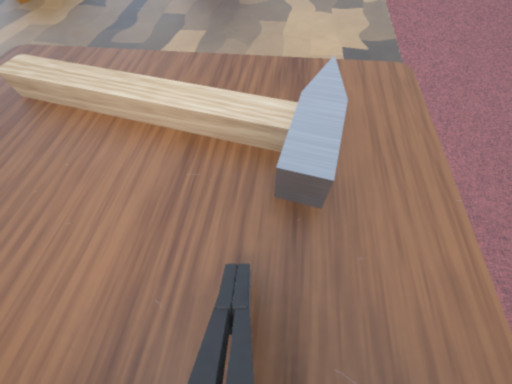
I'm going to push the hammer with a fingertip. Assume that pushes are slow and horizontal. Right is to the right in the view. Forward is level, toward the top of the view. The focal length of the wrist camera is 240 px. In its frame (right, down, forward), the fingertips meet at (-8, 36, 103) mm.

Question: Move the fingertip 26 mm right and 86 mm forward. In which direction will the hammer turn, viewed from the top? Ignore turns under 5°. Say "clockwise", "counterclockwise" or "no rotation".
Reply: no rotation

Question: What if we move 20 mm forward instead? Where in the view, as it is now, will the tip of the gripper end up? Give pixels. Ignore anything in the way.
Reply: (239, 230)

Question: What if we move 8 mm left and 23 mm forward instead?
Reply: (222, 225)

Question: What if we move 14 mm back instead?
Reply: (236, 310)

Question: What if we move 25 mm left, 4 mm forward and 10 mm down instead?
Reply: (187, 271)

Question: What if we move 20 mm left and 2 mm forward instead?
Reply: (192, 269)
